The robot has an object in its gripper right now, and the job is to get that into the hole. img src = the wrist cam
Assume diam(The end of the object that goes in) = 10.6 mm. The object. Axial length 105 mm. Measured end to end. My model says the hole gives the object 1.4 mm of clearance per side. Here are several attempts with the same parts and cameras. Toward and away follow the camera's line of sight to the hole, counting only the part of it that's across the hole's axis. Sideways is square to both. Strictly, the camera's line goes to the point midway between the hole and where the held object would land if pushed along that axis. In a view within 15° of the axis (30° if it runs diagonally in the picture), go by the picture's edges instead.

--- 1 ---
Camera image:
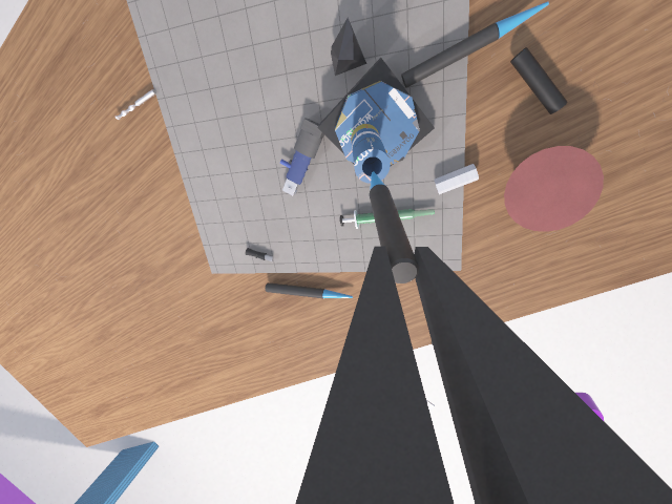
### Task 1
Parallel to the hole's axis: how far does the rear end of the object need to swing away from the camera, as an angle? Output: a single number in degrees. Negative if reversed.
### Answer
3

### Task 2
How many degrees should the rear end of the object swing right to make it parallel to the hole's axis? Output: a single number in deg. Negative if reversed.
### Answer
-1

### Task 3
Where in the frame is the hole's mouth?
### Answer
(372, 166)

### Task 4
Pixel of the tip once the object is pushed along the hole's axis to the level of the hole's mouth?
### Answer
(372, 168)

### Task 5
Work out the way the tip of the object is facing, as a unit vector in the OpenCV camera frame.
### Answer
[0.00, -0.55, 0.83]

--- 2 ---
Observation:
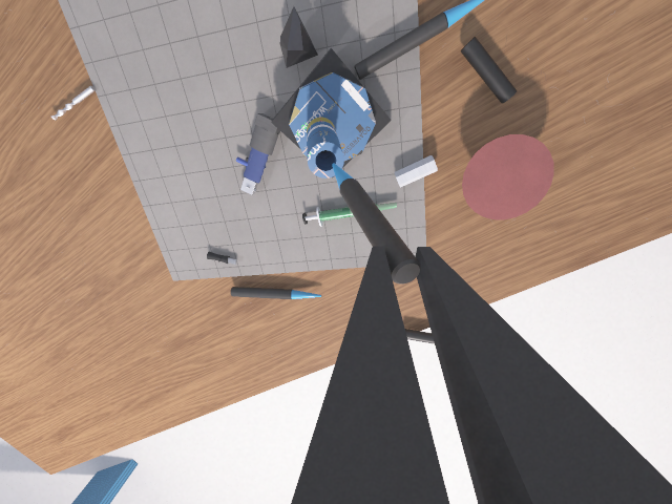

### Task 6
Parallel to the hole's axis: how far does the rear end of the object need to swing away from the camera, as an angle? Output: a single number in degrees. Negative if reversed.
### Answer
-2

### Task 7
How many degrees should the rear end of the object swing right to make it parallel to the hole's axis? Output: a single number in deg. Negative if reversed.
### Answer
-9

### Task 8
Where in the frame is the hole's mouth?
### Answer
(325, 160)

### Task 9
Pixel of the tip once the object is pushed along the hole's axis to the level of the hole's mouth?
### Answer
(332, 161)

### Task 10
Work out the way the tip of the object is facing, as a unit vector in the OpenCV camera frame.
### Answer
[-0.25, -0.59, 0.77]

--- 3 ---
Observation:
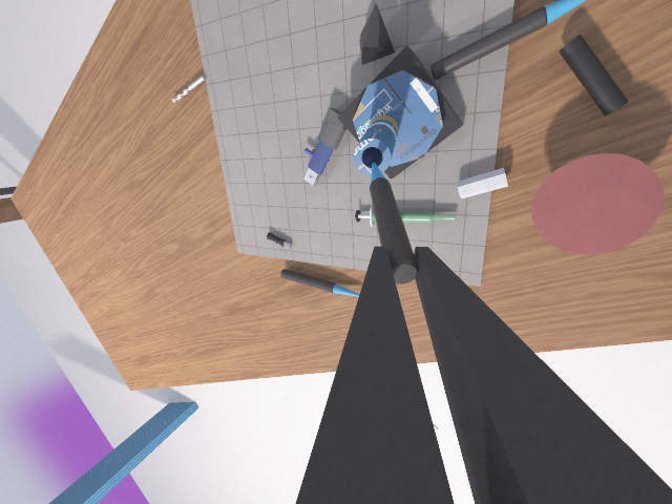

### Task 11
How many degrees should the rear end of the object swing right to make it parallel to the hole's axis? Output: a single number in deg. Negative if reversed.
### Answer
-13

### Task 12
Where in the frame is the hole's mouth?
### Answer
(372, 157)

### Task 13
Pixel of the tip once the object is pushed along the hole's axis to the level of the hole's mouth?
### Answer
(373, 163)

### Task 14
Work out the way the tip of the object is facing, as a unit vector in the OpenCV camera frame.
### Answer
[0.00, -0.60, 0.80]

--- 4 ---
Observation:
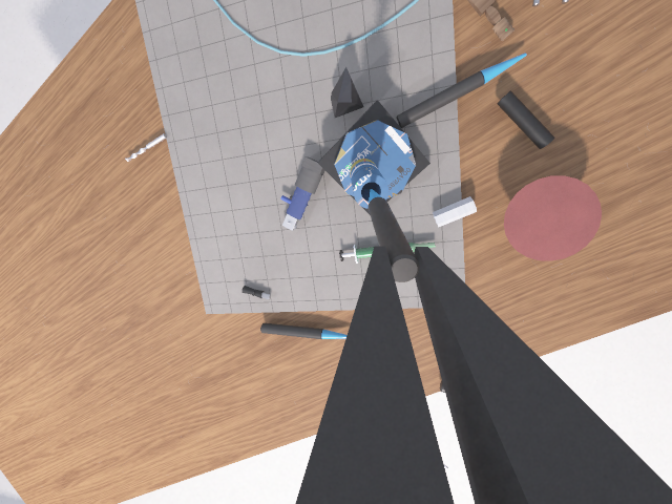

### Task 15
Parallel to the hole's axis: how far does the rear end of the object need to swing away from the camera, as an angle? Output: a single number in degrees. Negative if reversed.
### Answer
0

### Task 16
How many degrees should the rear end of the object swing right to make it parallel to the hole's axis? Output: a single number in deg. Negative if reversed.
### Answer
0

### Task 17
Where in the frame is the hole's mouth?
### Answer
(371, 192)

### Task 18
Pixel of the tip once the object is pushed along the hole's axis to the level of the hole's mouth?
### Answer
(371, 190)

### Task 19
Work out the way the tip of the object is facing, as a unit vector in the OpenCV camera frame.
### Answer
[0.00, -0.45, 0.89]

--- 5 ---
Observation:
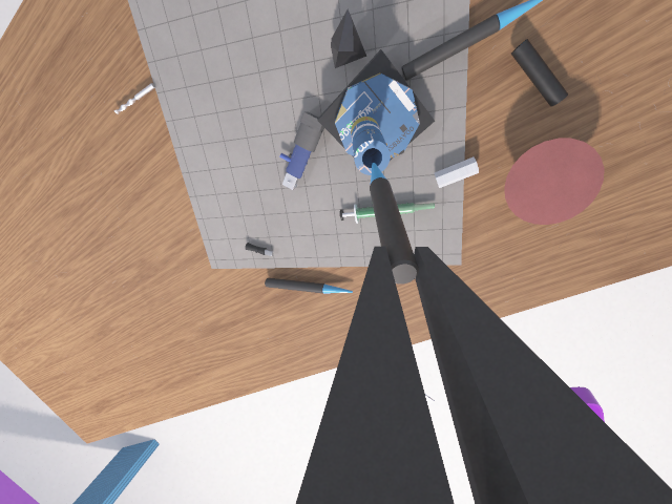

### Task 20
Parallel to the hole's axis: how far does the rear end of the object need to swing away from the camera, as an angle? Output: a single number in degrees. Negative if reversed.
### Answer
0

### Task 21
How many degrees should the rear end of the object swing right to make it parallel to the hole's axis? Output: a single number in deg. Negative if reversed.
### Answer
0

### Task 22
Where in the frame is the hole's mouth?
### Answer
(372, 158)

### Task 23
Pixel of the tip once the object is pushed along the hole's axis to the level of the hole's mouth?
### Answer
(372, 158)

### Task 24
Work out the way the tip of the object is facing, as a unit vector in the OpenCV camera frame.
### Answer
[0.00, -0.60, 0.80]

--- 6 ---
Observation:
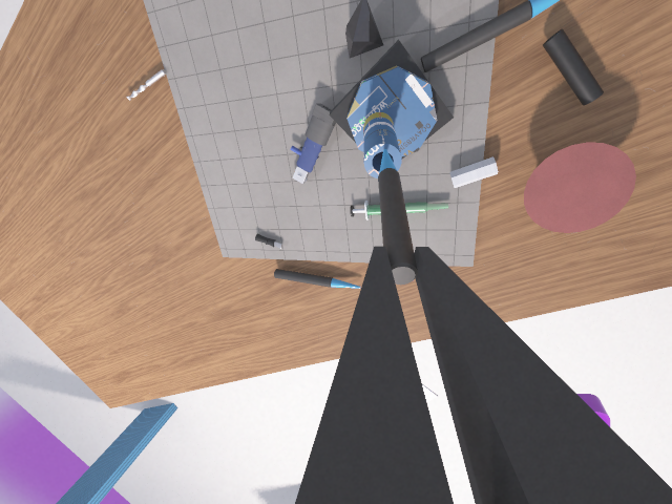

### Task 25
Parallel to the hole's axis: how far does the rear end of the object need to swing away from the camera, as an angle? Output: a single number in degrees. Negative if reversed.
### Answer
-1

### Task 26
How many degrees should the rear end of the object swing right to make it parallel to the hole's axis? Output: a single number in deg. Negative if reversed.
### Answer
0

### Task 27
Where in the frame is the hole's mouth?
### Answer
(382, 162)

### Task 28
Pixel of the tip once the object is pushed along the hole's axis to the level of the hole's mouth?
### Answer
(385, 150)

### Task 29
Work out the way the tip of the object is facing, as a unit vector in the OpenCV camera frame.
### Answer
[0.07, -0.67, 0.74]

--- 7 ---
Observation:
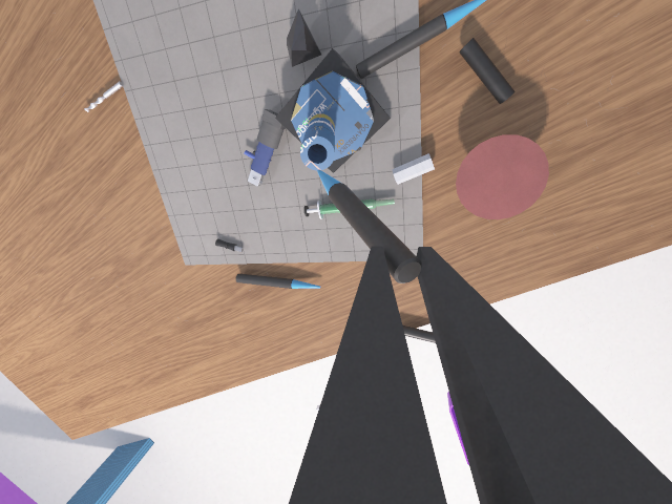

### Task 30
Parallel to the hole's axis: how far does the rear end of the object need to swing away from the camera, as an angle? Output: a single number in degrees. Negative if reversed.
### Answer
5

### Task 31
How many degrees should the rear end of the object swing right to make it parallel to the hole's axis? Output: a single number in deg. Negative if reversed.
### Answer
-20

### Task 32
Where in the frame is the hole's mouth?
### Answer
(317, 153)

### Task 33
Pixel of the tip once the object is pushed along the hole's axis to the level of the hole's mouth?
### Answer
(320, 157)

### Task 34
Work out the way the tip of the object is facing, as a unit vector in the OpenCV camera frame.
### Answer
[-0.35, -0.55, 0.76]

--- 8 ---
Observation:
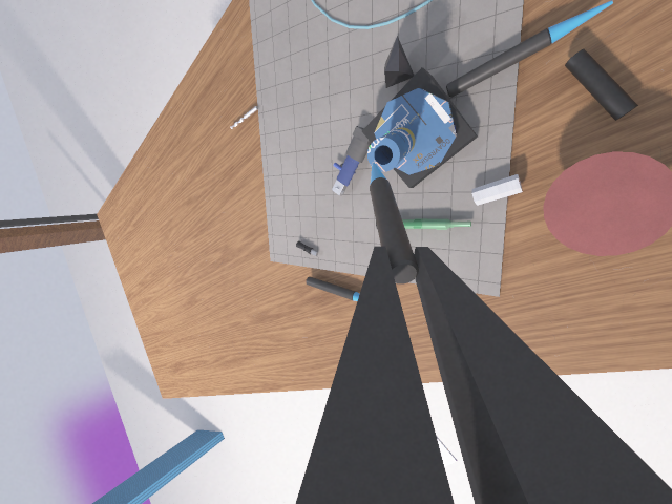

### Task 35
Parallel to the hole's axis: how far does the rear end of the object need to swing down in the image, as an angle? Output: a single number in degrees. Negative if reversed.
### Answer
-8

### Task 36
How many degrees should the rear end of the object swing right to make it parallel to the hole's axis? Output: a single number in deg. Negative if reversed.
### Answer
-22

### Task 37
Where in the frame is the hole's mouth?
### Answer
(383, 155)

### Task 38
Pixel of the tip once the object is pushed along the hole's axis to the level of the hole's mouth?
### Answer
(384, 156)

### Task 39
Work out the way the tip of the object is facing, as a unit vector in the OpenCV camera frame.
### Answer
[0.00, -0.60, 0.80]
